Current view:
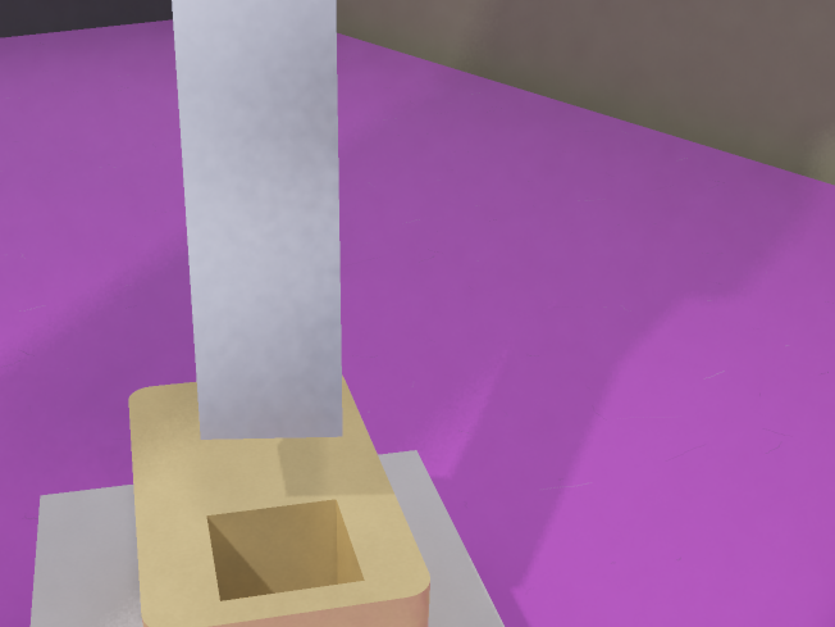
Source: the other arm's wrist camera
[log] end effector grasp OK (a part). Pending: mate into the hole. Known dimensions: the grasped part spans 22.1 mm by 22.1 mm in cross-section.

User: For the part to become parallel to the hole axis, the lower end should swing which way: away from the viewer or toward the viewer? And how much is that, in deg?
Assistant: away, 13°
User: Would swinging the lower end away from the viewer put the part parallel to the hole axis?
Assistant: yes
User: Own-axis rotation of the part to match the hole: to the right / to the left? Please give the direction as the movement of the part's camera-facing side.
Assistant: right
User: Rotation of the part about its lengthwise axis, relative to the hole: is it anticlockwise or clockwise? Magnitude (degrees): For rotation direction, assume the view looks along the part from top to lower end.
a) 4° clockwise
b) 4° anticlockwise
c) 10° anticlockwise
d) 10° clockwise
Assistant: d
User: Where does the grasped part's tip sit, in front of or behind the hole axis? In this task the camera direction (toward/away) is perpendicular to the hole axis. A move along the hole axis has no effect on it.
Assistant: behind
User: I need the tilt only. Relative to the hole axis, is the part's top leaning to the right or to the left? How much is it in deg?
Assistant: right, 1°
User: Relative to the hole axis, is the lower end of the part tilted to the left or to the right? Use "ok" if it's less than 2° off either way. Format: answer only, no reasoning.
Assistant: ok
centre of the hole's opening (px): (282, 546)
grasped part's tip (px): (274, 416)
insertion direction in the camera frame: [0.00, 0.84, 0.54]
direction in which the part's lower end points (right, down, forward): [0.01, 0.94, 0.34]
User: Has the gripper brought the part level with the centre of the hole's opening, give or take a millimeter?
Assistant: no
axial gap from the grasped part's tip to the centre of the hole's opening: 24 mm
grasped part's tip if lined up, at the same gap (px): (276, 430)
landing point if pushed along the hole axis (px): (280, 531)
